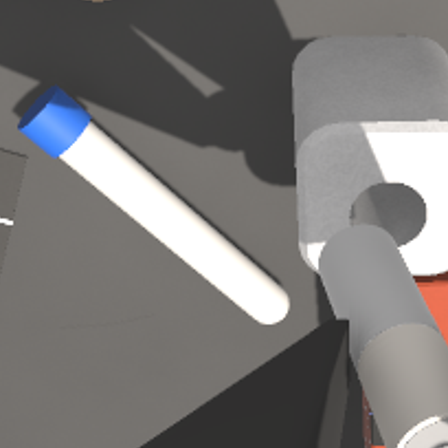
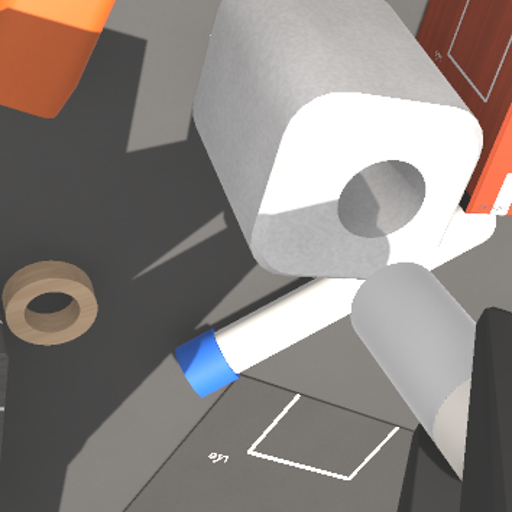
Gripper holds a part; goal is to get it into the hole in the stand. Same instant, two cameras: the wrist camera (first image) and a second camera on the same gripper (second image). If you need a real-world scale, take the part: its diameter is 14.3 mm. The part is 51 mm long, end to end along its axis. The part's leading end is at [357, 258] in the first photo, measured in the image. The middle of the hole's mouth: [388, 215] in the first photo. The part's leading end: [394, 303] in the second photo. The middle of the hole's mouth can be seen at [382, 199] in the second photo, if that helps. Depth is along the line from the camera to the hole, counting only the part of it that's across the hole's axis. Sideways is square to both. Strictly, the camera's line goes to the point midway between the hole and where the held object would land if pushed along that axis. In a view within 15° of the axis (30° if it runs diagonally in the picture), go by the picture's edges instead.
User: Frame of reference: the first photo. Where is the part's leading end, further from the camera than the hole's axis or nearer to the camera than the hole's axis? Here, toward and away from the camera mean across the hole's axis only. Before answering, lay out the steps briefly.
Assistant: The first photo: tip at [357, 258], hole at [388, 215]
The second photo: tip at [394, 303], hole at [382, 199]
Let g be the gap along the axis, d the offset away from the first photo's camera, and s the offset to the right in the first photo
s ≈ -6.6 mm
In the first photo it looks 6.4 mm out along the axis: 0.53 g + 0.84 d + 0.03 s = 6.4
In the second photo it looks -6.4 mm across the axis (right is positive): 0.8 d + 0.61 s = -6.4
Solving: g = 17.2 mm, d = -3.0 mm
Answer: nearer

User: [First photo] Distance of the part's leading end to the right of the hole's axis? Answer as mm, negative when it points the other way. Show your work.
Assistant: Tip at [357, 258], hole at [388, 215]
Gap along the axis ≈ 16.9 mm
Pushed straight in, it lands at [351, 207]
Its miss has a component of 35.4 px to the left
Scale that way ≈ 5.34 px/mm
Offset = 35.4 / 5.34 = 6.6 mm
Answer: -6.6

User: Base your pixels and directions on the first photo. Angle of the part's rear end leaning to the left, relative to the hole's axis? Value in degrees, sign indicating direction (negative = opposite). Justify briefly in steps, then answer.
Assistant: Tip at [357, 258]
30 mm back along its center line: [404, 365]
If it were straight, that would be at [370, 370]
The difference has a component of 34.2 px to the right
At about 6.6 px/mm, that's 34.2 / 6.6 = 5.2 mm
Its rear end leans asin(5.2 / 30) = 10° that way, so its tip points to the left
Answer: -10
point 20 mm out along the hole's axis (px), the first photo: [399, 277]
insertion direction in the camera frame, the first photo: [-0.11, -0.61, 0.79]
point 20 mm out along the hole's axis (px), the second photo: [430, 280]
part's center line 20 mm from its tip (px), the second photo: [452, 377]
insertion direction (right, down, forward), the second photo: [-0.37, -0.67, 0.64]
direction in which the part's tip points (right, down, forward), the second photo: [-0.41, -0.53, 0.74]
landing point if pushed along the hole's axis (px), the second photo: [356, 234]
